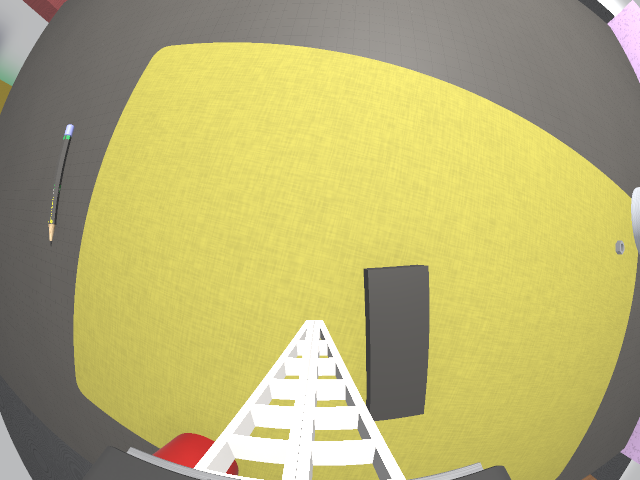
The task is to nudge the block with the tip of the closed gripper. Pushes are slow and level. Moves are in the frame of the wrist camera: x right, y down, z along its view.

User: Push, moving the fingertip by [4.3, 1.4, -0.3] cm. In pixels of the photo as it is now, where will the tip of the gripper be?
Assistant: [388, 345]

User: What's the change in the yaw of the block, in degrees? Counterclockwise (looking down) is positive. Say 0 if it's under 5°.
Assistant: 0

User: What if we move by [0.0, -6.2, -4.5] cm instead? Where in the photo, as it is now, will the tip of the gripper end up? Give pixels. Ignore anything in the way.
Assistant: [311, 205]

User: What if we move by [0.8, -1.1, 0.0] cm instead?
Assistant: [328, 305]
